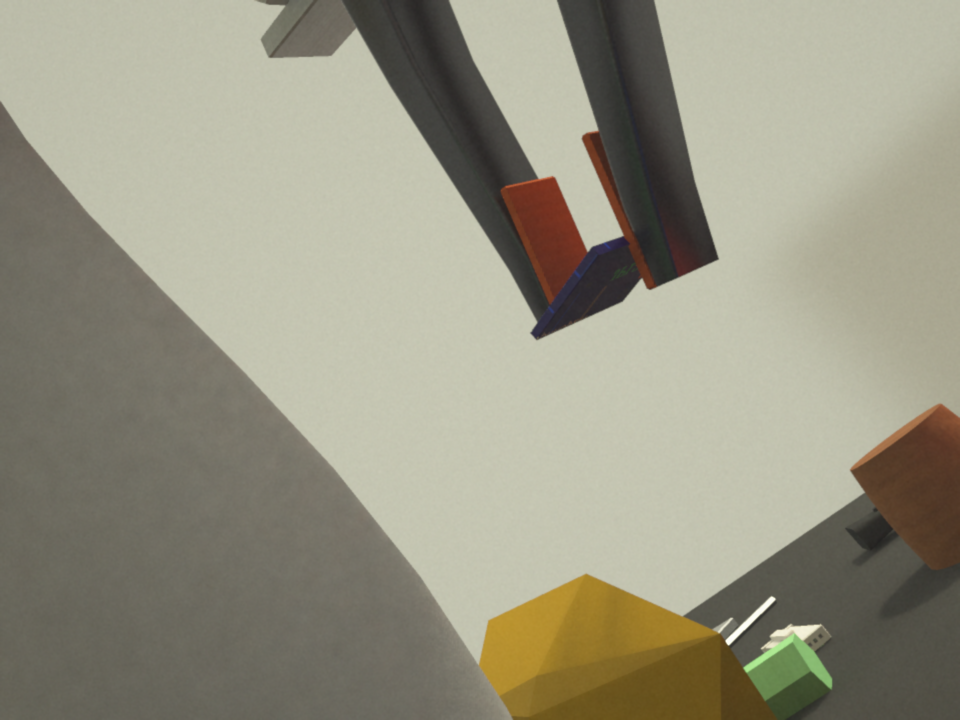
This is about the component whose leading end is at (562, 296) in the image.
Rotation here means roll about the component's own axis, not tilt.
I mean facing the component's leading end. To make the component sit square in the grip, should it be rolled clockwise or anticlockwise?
Clockwise
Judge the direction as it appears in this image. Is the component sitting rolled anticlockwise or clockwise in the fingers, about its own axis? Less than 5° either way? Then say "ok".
Anticlockwise
